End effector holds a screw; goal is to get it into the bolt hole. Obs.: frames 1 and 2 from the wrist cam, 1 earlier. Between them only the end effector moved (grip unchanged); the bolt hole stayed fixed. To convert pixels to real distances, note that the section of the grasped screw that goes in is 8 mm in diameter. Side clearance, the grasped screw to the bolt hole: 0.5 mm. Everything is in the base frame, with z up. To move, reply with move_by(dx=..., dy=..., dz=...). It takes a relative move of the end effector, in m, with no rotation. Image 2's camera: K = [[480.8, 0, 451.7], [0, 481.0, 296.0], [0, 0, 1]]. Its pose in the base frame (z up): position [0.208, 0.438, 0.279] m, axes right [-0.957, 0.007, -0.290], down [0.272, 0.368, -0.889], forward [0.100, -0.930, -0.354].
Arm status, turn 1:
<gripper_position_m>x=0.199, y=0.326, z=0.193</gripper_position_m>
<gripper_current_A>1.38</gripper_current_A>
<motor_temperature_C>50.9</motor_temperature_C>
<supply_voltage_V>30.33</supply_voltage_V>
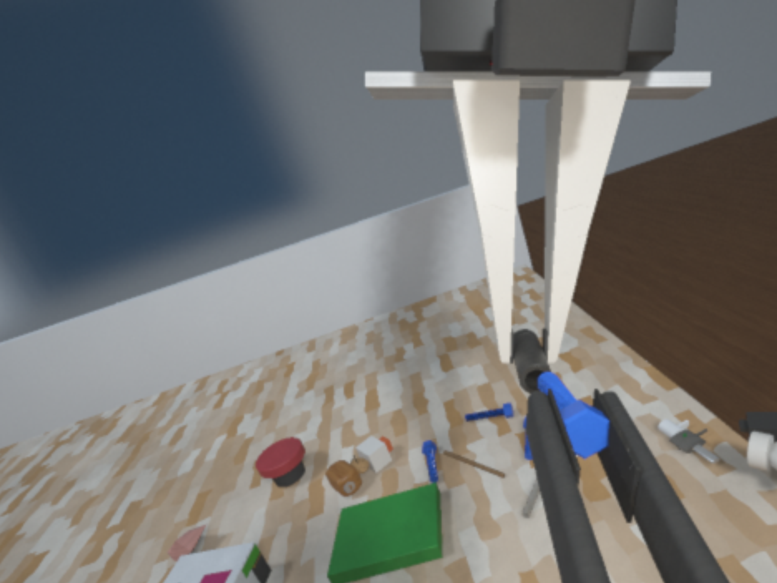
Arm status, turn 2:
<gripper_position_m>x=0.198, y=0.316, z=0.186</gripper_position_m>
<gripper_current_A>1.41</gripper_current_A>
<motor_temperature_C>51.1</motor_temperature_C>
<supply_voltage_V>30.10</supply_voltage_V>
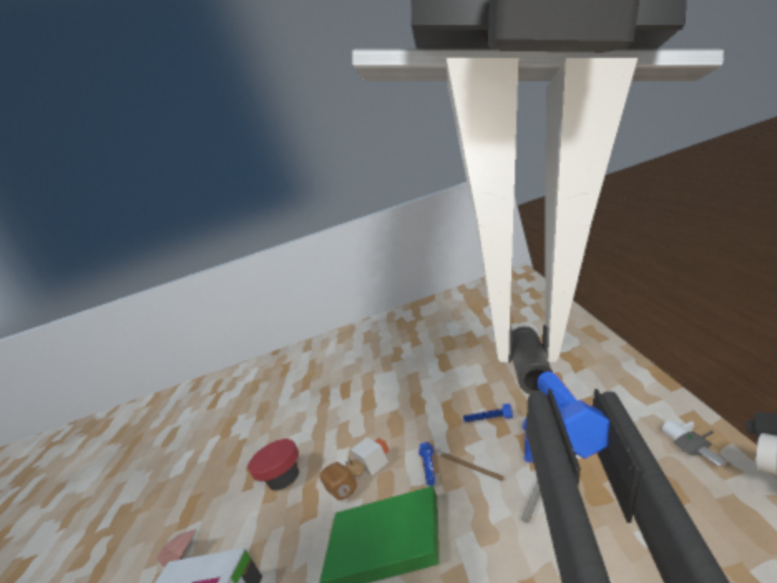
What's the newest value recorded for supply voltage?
30.10 V

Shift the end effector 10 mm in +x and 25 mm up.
move_by(dx=0.010, dy=0.000, dz=0.025)
